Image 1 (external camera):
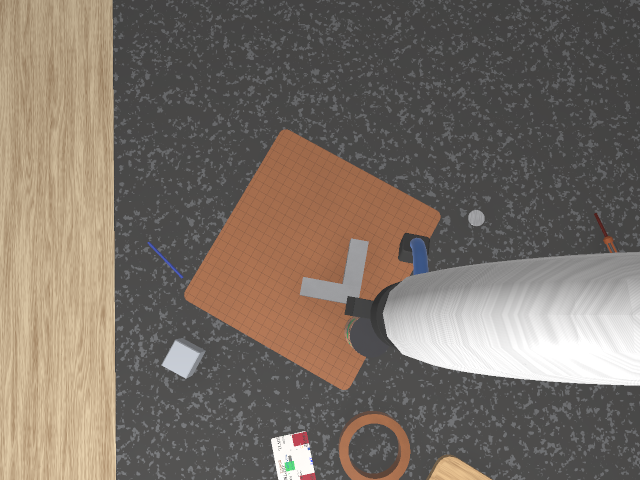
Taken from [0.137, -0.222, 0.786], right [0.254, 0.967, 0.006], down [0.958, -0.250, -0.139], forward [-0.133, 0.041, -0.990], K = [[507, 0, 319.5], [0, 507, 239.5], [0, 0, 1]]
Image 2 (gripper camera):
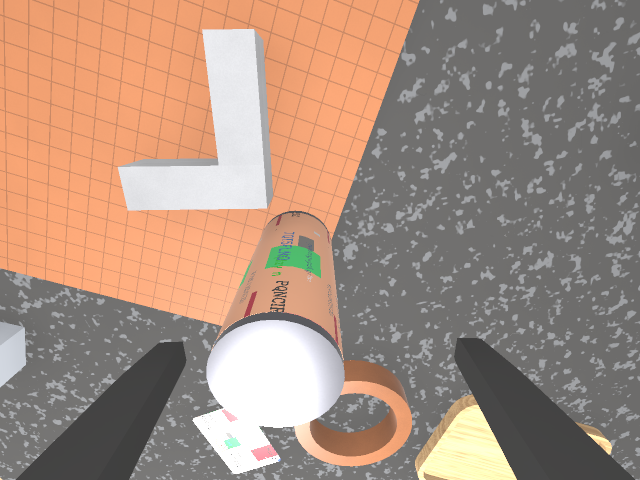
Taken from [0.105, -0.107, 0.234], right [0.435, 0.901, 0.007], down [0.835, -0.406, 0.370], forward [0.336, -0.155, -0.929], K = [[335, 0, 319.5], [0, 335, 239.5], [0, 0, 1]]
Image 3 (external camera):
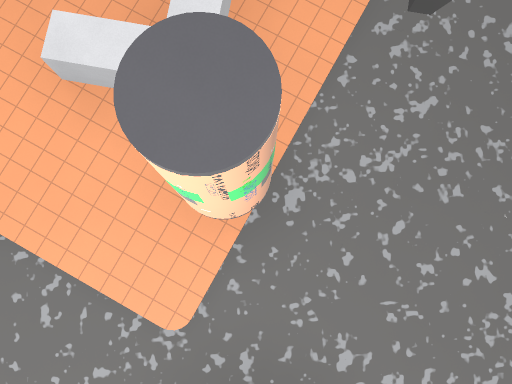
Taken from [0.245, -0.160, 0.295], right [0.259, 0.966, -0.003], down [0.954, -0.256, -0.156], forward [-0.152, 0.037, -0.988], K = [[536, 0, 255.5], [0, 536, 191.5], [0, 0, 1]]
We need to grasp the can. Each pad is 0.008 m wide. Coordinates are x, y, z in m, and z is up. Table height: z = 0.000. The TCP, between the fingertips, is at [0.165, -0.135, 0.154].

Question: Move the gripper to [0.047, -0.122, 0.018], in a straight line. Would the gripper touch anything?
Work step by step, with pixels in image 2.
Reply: Path of the gripper's tip: [320, 349] to [246, 18]
Height above the table: 0.154 m to 0.018 m
Nothing is in the way.
Answer: No.
